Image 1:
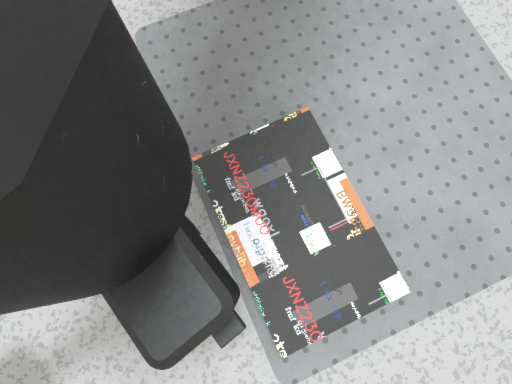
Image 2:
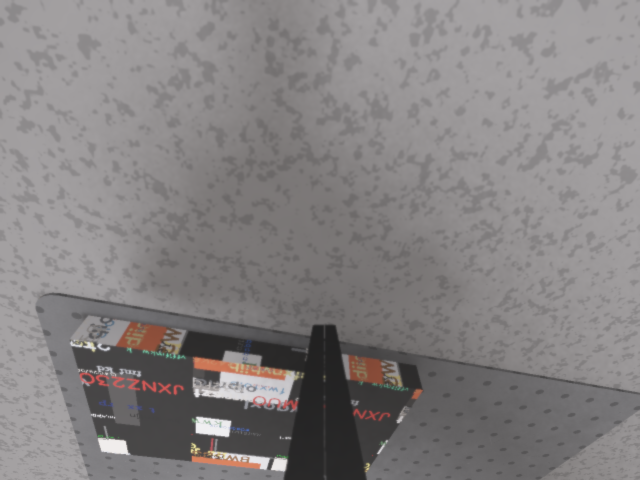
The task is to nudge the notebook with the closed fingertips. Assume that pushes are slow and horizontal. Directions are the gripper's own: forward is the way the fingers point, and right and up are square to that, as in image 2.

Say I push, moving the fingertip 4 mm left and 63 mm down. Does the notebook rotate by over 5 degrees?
Yes.

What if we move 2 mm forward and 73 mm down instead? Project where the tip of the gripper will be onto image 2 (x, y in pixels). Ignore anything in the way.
[324, 420]

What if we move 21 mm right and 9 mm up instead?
[376, 316]
